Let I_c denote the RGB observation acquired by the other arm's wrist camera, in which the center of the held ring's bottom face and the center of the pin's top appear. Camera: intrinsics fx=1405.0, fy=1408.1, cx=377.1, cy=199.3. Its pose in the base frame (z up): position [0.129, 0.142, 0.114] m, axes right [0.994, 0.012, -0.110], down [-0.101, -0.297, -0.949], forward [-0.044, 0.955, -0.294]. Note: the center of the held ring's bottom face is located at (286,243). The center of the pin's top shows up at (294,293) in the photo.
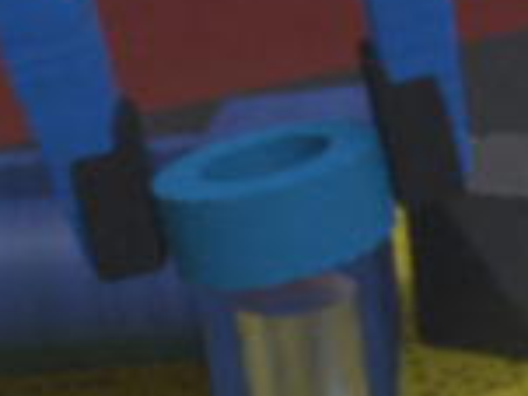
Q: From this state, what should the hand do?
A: Swing the held ring's tail end 6° to the right, pivoting on its bottom. Shift the held ring 3 mm nearer to the camera. Then push it straight on.
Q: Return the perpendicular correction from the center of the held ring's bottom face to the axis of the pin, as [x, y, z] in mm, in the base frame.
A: [0.5, -3.3, 0.0]
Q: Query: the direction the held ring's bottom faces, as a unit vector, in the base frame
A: [0.11, 0.02, -0.99]
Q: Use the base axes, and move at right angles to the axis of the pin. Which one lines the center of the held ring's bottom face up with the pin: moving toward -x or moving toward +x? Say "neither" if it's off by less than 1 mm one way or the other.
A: neither
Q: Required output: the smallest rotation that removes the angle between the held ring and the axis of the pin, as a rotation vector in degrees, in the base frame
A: [-1, 6, 0]
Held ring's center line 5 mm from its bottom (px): (275,199)
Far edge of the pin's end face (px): (292,273)
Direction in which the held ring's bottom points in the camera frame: [0.22, 0.93, 0.30]
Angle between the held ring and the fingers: 0°
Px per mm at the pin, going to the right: 9.5
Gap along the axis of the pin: 5 mm
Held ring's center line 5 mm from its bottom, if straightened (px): (280,198)
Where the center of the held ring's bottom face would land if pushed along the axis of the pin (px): (292,283)
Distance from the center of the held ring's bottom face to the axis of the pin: 3 mm
